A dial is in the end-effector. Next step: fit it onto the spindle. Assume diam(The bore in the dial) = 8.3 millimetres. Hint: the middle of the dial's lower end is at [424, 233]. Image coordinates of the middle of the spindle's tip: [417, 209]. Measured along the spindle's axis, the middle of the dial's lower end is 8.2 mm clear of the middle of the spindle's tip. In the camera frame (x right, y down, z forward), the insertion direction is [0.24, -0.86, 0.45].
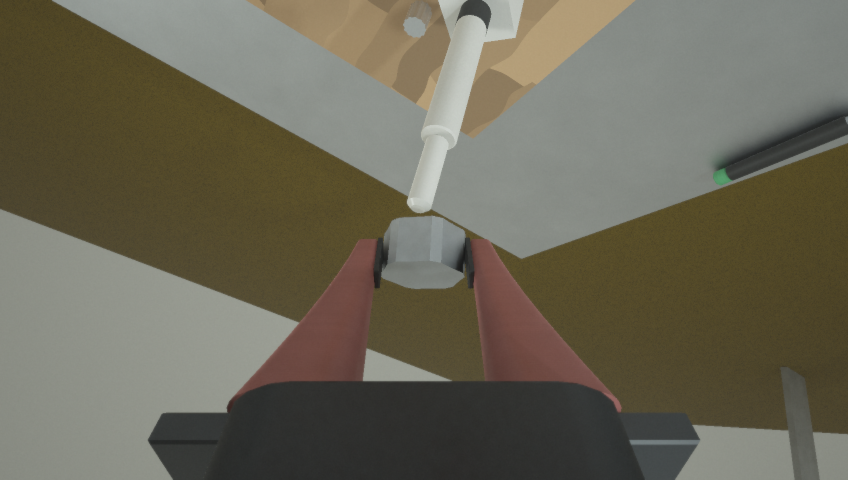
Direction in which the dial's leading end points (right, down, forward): [0.06, -0.91, 0.42]
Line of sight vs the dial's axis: 64°
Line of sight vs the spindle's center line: 60°
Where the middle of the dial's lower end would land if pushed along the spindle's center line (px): [430, 211]
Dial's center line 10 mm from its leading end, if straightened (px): [416, 262]

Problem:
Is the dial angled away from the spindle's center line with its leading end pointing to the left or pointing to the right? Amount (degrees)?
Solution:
11° left

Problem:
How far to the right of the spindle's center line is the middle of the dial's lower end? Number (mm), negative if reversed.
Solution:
4.2

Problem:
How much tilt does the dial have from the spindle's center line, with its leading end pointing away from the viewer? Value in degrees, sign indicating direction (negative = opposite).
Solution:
-1
